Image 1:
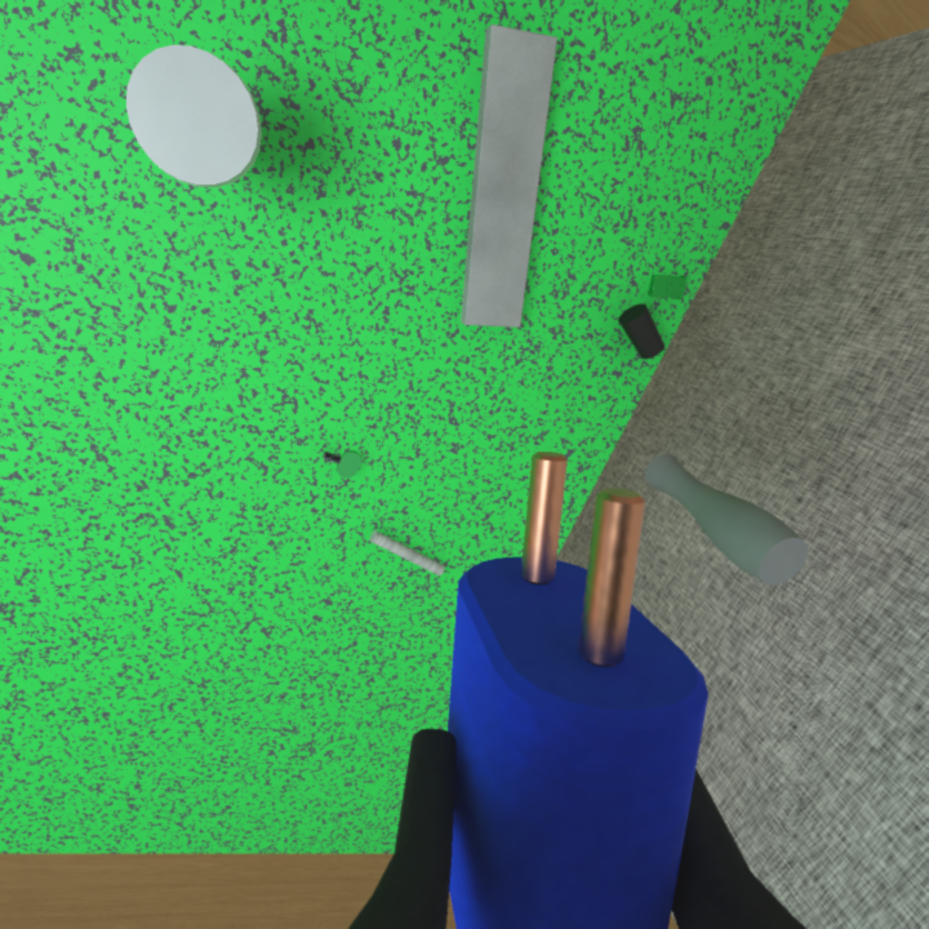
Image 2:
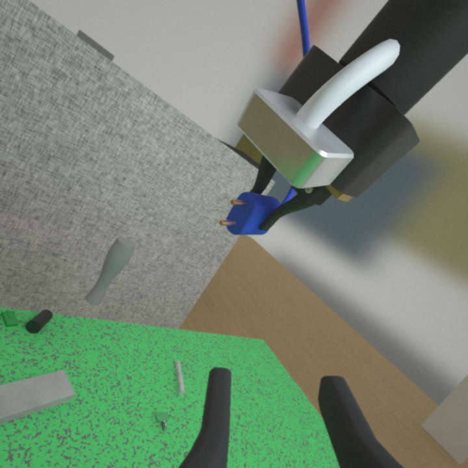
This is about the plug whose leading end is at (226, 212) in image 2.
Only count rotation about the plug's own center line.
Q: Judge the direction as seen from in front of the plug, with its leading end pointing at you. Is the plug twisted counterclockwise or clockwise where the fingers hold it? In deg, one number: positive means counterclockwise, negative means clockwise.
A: 12

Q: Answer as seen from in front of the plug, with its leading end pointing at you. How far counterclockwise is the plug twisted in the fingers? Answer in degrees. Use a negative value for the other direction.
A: 12
